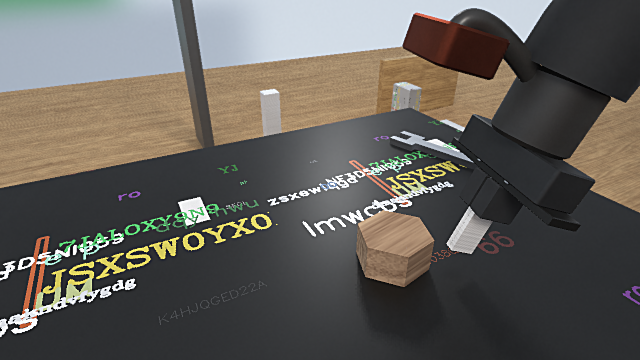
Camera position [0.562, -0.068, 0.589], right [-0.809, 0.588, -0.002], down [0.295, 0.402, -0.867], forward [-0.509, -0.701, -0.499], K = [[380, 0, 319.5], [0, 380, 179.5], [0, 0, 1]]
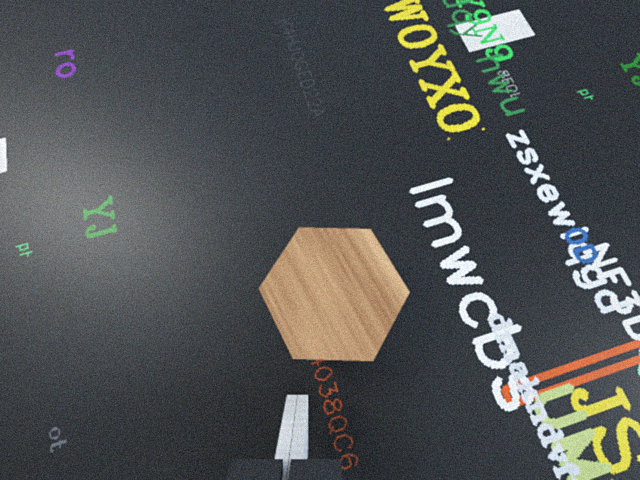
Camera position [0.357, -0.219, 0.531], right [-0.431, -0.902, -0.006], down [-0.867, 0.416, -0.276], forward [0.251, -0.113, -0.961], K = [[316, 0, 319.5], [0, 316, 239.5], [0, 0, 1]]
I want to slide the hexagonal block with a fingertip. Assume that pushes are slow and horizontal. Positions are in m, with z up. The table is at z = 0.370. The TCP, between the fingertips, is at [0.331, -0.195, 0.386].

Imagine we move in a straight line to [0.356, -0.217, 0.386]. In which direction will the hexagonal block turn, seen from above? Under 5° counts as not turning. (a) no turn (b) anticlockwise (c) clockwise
a

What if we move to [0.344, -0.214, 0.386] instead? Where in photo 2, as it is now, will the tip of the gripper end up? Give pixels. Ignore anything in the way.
[324, 364]
